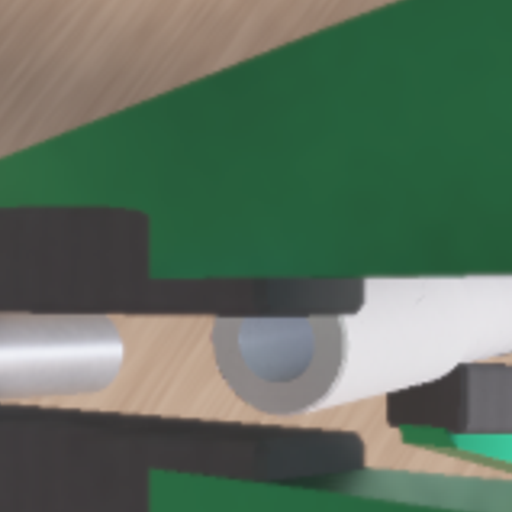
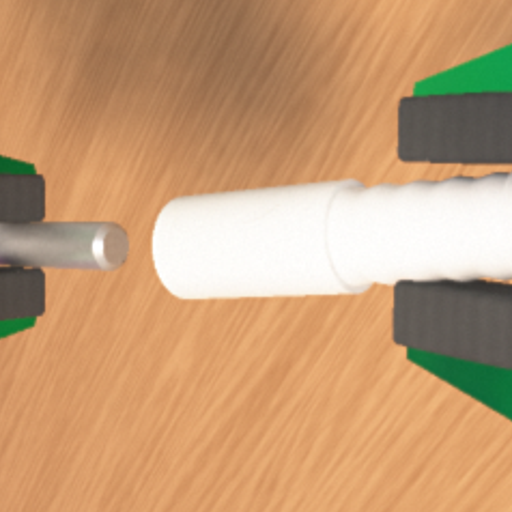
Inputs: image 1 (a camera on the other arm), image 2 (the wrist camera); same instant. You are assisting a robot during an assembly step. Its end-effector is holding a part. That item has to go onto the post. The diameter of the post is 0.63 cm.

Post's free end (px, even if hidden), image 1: (94, 350)
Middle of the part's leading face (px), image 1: (275, 341)
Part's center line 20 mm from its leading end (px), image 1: (391, 320)
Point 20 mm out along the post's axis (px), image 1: (243, 344)
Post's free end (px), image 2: (115, 246)
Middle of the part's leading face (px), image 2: (185, 247)
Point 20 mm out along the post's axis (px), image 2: (235, 249)
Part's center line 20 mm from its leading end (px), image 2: (331, 237)
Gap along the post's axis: 17 mm
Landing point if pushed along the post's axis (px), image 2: (86, 244)
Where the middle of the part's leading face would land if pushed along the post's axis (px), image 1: (150, 346)
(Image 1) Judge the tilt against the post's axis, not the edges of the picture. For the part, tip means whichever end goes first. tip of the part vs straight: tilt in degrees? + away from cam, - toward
-2°
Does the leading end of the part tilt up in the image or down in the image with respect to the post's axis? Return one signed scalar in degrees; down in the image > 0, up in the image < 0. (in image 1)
4
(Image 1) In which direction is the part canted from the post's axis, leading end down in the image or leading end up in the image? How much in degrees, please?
4° down
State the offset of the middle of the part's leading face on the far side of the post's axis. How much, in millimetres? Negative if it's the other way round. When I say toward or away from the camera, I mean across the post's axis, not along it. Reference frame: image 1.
-5
